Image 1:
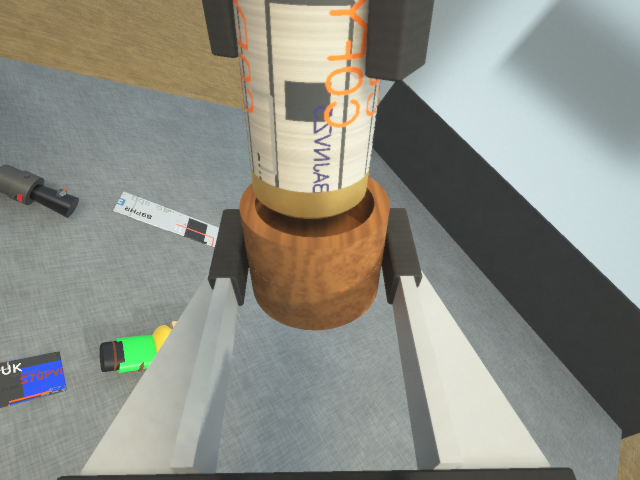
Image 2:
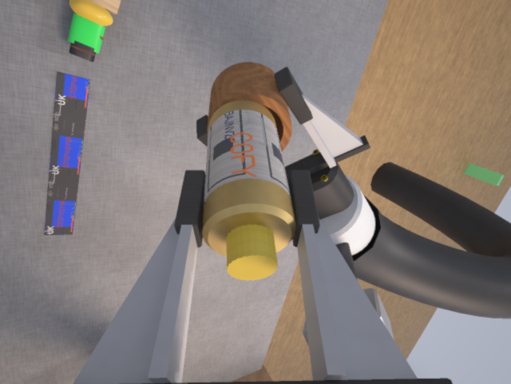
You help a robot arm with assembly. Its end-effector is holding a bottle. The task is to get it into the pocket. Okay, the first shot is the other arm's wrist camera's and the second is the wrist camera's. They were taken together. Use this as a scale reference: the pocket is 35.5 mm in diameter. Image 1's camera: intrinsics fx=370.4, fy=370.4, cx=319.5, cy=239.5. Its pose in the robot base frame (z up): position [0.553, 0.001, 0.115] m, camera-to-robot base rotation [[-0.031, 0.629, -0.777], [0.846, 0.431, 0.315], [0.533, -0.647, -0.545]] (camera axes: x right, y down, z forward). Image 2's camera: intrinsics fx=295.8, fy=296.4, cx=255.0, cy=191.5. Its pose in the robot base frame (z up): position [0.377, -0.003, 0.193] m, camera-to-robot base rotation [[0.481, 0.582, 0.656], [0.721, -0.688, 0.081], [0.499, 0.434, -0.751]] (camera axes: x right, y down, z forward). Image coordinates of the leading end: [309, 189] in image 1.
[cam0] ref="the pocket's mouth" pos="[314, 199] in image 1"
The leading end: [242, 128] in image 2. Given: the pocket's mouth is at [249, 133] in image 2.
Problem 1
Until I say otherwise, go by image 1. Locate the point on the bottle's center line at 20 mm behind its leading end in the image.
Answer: [310, 127]
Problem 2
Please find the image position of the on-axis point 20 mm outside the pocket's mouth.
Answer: [314, 136]
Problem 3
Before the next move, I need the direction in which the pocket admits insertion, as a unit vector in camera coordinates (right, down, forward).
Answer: [0.00, 0.77, 0.64]
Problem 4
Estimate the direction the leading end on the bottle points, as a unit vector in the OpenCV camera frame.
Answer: [-0.03, 0.76, 0.65]
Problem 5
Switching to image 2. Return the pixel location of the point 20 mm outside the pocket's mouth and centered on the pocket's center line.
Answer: [251, 158]
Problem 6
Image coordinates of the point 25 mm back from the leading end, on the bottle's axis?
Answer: [244, 160]
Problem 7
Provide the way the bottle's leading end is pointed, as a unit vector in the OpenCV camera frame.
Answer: [-0.07, -0.74, 0.67]
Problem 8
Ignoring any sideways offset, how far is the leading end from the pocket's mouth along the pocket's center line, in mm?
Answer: 1 mm
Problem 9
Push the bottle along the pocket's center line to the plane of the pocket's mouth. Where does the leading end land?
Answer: [242, 127]
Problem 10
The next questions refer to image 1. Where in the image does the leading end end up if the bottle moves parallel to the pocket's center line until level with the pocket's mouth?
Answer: [309, 190]
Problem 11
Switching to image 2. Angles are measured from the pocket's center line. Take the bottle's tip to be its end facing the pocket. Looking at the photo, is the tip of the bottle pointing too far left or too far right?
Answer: It's pointing too far left.
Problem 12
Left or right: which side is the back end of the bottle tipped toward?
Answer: Right
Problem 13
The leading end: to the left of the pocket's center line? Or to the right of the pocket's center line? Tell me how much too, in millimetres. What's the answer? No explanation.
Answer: 4 mm left
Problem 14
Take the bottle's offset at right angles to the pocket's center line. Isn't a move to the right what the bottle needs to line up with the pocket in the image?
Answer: Yes
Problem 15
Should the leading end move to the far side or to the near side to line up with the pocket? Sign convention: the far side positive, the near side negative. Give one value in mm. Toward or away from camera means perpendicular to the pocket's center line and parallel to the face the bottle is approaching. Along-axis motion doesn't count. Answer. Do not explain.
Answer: +3
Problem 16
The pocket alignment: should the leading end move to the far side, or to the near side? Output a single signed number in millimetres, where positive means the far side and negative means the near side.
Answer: +3
